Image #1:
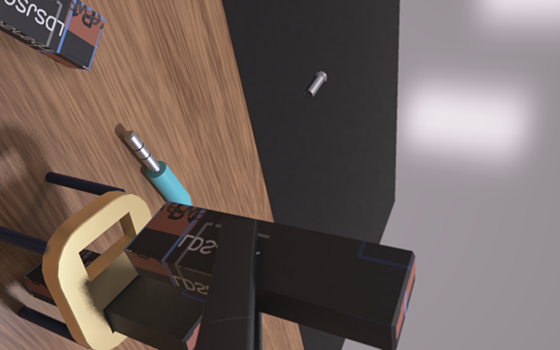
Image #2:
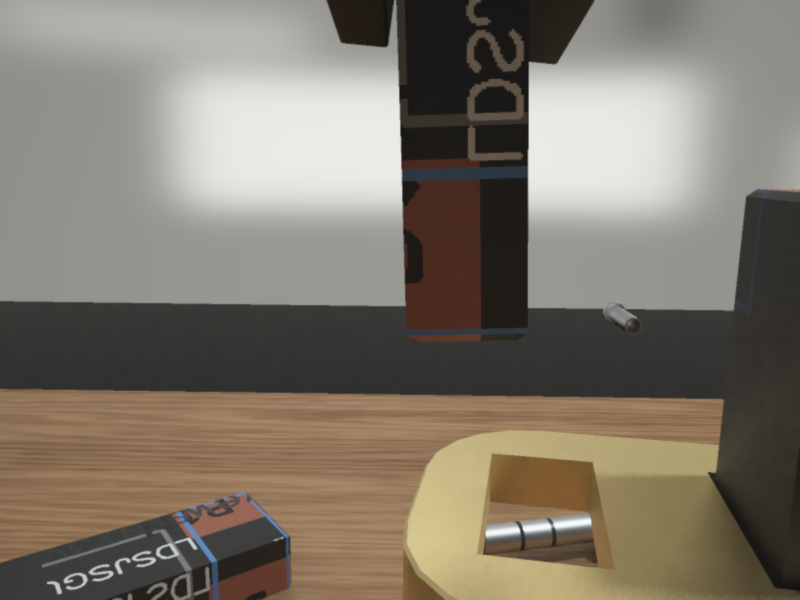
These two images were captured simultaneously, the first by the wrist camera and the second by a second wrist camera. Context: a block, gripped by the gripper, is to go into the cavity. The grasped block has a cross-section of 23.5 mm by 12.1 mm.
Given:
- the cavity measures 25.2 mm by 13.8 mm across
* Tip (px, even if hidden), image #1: (150, 236)
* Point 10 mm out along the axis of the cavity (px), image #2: (547, 423)
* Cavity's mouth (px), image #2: (542, 501)
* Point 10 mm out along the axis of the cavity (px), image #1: (130, 251)

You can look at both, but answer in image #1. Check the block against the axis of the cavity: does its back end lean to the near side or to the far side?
Near side

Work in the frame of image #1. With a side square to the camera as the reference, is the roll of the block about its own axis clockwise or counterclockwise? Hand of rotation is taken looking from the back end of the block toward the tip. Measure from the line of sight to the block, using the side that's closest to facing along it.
Clockwise

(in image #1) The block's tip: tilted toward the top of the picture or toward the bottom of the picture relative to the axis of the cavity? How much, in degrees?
Down, 1°

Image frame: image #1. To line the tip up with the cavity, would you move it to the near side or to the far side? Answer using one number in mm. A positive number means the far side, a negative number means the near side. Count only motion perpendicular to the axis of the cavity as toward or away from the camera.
+7.5

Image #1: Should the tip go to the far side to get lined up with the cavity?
Yes
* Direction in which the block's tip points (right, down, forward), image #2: [0.03, 0.98, 0.19]
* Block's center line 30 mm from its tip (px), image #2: (458, 48)

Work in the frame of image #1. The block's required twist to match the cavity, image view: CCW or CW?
CW

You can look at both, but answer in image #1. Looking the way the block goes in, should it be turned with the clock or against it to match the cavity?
With it
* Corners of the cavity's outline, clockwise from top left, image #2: (491, 453), (592, 462), (615, 569), (476, 554)
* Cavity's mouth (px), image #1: (110, 245)
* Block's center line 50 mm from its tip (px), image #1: (282, 269)
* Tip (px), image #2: (462, 318)
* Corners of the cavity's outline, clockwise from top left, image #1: (78, 252), (129, 211), (138, 238), (90, 281)
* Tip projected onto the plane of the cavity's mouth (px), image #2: (457, 490)
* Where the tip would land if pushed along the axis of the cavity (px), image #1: (103, 222)

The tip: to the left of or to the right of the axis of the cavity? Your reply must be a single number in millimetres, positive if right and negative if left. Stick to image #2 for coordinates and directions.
-10.3

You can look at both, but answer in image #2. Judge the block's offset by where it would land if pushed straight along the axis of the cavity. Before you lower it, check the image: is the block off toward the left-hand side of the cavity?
Yes
